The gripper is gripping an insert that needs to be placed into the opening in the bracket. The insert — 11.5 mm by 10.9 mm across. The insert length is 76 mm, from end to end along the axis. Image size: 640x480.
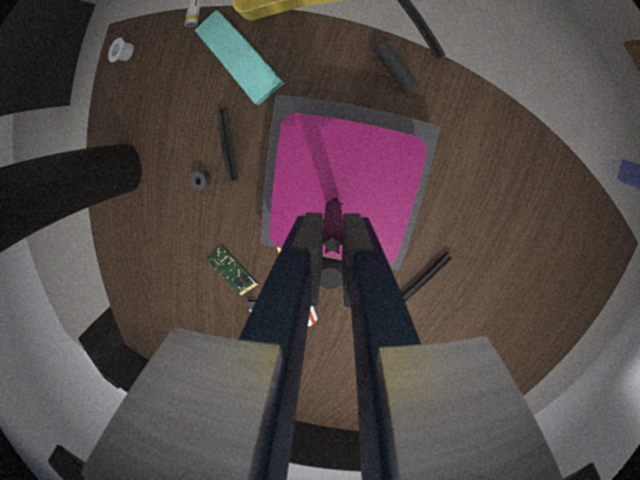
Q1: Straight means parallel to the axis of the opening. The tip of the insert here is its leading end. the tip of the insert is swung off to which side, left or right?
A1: left
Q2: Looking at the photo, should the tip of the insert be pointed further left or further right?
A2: It should be pointed further right.
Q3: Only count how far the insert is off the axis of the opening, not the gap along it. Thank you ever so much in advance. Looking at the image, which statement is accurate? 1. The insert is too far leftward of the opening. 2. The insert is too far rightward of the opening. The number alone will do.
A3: 1
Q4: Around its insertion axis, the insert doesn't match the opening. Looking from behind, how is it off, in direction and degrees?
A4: Counter-clockwise by 9°
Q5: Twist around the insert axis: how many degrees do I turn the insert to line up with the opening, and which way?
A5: 9°, clockwise
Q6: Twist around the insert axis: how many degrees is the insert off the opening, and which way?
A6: 9°, counterclockwise
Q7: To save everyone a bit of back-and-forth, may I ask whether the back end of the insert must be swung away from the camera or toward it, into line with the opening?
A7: Away
